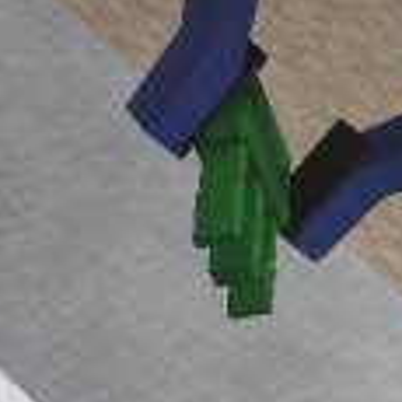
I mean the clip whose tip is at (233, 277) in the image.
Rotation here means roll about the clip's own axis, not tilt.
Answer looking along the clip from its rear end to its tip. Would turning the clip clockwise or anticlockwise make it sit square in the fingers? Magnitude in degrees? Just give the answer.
25° clockwise
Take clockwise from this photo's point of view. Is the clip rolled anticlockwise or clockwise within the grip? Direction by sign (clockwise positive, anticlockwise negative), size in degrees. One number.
+25
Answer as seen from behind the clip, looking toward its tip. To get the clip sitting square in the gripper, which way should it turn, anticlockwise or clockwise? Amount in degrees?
25° clockwise
